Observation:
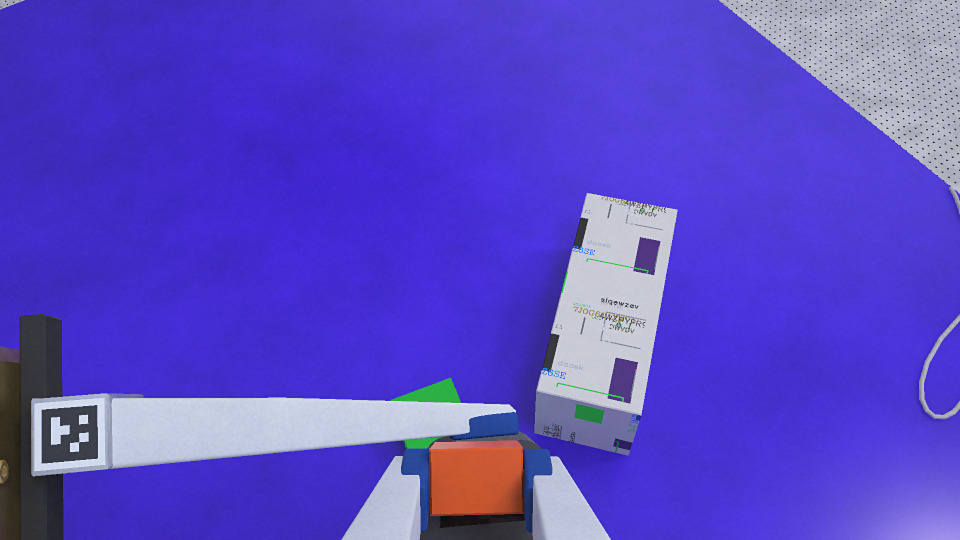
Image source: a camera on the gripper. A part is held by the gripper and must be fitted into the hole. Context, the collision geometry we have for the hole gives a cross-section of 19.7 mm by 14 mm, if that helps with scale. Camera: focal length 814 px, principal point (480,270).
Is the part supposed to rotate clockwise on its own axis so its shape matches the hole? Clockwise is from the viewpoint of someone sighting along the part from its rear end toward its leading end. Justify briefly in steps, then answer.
Across its leading end, its midline runs from (435,471) to (517,469)
Matched to the hole, that would run from (435,473) to (517,466)
So it's rolled about 3° clockwise
So: No

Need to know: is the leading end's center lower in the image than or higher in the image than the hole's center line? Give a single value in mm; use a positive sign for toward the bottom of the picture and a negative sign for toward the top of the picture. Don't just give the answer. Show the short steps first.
Leading end at (476,470), hole at (480,492)
Gap along the axis ≈ 0.2 mm
Pushed straight in, it lands at (476,470)
Its miss has a component of 22.0 px toward the top of the picture
Scale that way ≈ 4.55 px/mm
Offset = 22.0 / 4.55 = 4.8 mm
So: -4.8

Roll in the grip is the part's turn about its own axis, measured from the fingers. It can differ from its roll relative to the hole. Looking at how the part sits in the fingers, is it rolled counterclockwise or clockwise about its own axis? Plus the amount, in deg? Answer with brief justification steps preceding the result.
Across its leading end, its midline runs from (435,471) to (517,469)
Square in the fingers, that would run from (435,470) to (517,470)
So it's rolled about 2° counterclockwise
So: Counterclockwise, 2 deg

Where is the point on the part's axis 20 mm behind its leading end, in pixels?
(476,479)

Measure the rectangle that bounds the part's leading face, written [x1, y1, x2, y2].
[435, 440, 518, 500]

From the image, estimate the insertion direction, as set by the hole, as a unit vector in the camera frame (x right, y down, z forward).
[0.00, 0.15, 0.99]

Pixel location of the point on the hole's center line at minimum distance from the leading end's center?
(480,492)
